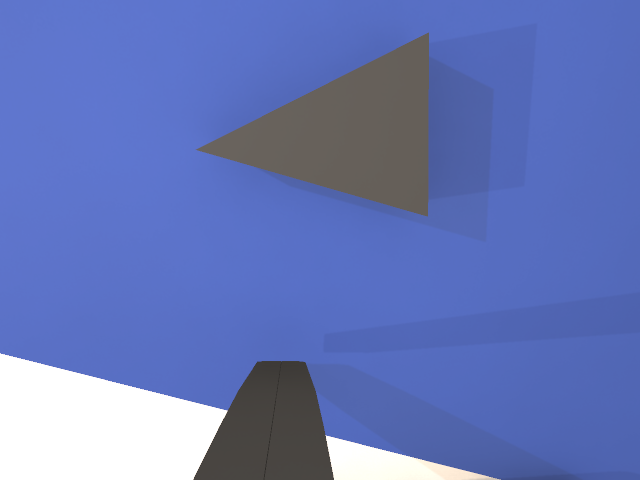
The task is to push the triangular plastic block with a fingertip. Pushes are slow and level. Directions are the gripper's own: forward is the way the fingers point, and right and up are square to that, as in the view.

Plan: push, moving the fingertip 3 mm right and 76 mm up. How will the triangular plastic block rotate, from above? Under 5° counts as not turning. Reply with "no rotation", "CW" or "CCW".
CW
